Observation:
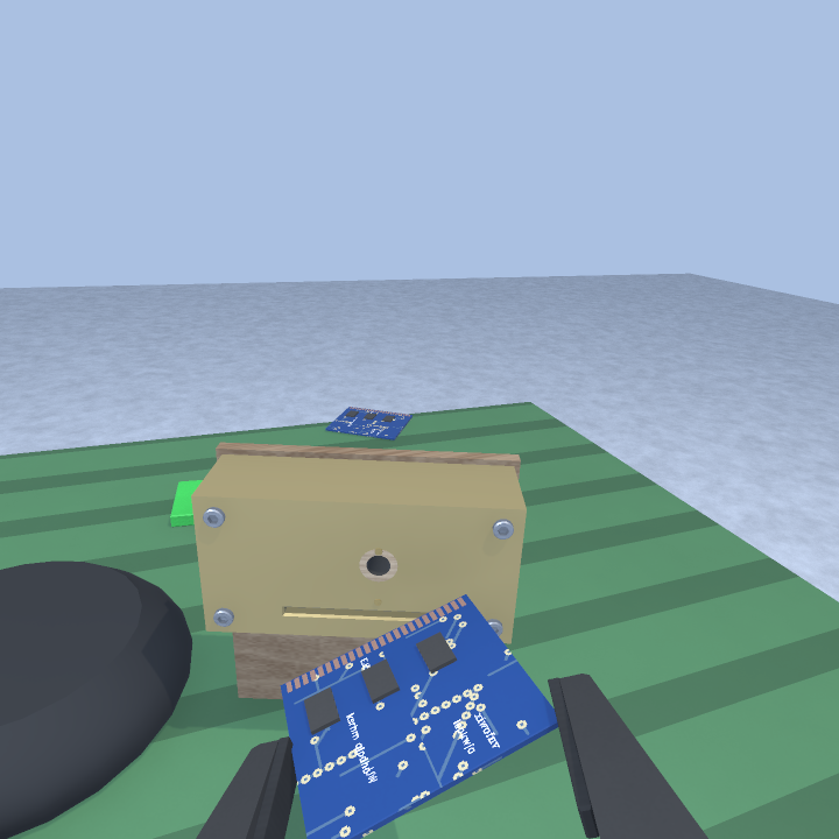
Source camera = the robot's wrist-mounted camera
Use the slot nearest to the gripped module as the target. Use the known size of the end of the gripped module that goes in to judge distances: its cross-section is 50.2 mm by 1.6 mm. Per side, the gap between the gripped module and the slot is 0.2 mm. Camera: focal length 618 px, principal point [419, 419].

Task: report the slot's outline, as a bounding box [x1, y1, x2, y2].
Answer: [284, 608, 470, 621]
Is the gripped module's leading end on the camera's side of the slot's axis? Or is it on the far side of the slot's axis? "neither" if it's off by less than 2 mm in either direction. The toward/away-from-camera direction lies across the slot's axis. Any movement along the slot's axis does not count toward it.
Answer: Camera's side
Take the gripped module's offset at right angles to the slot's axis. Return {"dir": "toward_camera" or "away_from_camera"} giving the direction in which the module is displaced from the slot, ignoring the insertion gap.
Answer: {"dir": "toward_camera"}
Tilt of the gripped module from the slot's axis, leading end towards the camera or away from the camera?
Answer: Away
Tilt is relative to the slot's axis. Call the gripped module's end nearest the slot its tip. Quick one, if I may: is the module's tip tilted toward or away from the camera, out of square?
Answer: Away
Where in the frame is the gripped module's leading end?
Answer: [377, 640]
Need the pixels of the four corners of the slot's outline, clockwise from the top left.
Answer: [284, 608], [470, 615], [470, 621], [285, 614]
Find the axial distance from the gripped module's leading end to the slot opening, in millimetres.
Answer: 13
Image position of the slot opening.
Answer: [377, 615]
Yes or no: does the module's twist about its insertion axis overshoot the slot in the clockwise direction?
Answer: No
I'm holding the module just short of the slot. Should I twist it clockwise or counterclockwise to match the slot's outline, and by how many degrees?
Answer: Clockwise, 19 degrees.
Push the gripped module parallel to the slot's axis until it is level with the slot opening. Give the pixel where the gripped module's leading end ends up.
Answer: [381, 605]
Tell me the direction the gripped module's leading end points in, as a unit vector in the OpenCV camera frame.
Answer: [-0.32, -0.25, 0.92]
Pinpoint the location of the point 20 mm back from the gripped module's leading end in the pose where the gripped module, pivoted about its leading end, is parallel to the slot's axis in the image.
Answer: [370, 704]
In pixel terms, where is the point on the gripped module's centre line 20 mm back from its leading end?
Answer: [400, 692]
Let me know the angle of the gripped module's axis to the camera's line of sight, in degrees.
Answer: 37
